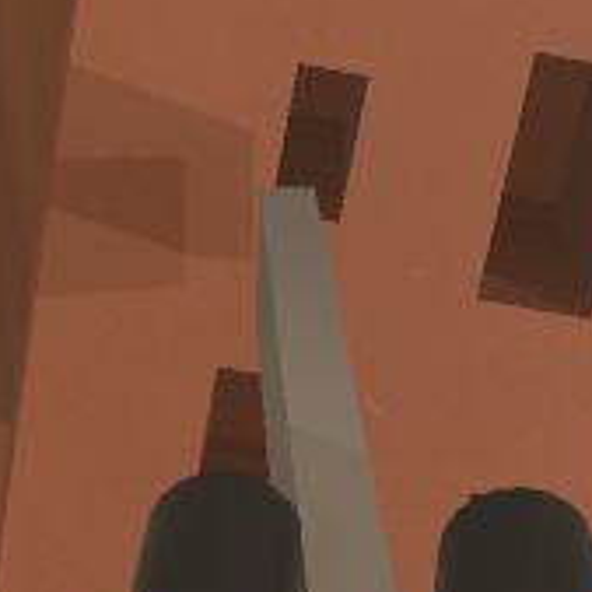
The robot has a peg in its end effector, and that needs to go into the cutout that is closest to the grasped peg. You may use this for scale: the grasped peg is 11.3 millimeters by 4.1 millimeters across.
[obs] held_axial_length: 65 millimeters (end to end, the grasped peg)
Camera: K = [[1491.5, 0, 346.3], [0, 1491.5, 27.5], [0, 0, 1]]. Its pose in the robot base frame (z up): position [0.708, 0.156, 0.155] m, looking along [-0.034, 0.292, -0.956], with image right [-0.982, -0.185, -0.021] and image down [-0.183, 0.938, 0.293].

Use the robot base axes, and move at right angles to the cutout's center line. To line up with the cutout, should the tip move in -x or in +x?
-x
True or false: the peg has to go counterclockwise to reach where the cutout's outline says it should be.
False.
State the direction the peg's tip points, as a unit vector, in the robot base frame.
[0.13, 0.00, -0.99]
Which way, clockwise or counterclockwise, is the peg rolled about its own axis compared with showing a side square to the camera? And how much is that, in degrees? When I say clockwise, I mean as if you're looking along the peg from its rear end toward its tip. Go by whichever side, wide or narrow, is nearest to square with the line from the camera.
clockwise, 9 degrees
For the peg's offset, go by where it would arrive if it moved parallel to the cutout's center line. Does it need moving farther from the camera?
No.
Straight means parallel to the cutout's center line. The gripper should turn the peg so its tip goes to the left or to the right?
So the tip goes to the right.
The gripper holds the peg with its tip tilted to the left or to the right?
The tip is tilted to the left.
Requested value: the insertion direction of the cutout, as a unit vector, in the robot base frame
[0.00, 0.00, -1.00]
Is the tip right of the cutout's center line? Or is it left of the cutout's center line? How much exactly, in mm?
left, 2 mm
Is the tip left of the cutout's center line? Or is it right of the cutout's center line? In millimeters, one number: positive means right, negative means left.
-2
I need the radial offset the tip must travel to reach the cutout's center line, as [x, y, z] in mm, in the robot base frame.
[-1.3, -6.6, 0.0]
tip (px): (284, 252)
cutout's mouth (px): (319, 144)
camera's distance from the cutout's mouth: 11.9 cm
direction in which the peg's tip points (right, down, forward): [-0.10, -0.31, 0.94]
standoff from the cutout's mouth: 7 mm
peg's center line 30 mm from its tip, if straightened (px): (252, 480)
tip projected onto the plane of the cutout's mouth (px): (289, 216)
